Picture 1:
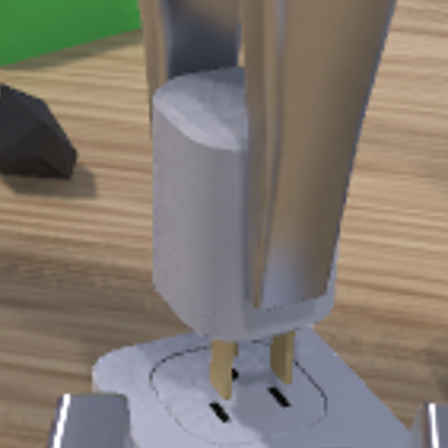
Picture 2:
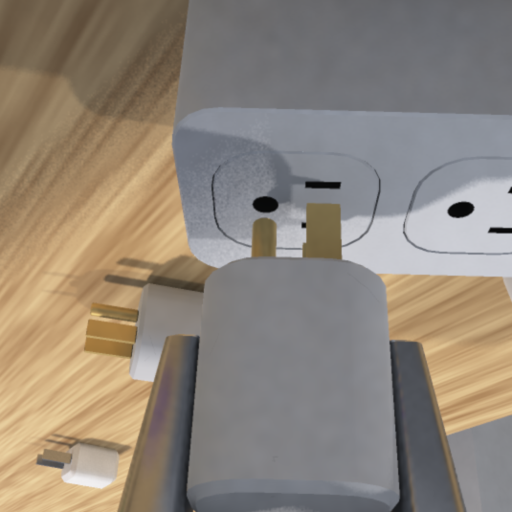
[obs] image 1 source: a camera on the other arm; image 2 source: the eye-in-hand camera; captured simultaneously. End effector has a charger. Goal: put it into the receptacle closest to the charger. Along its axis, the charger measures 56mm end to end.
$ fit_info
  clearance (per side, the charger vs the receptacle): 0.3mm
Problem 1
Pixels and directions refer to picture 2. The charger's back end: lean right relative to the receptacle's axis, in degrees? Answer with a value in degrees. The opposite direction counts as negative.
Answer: 0
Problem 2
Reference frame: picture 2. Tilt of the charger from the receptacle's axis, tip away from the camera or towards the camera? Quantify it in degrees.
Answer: 0°
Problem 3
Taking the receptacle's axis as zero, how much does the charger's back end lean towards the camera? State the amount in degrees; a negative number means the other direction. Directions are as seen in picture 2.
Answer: 0
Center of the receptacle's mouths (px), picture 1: [238, 390]
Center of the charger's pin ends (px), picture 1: [239, 370]
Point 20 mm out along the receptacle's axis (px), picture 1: [242, 302]
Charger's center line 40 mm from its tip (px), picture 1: [246, 184]
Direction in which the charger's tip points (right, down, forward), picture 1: [-0.03, 0.82, 0.57]
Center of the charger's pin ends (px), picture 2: [294, 224]
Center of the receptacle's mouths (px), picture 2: [294, 205]
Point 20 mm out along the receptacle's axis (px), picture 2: [294, 290]
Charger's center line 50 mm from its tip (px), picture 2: [291, 474]
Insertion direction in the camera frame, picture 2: [0.02, -0.88, 0.47]
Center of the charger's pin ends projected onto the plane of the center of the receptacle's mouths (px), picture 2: [294, 205]
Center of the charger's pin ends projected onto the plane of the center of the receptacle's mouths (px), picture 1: [238, 390]
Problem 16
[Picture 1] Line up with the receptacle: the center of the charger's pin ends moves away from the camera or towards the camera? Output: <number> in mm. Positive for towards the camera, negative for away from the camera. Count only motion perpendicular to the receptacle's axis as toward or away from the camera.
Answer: 0.0
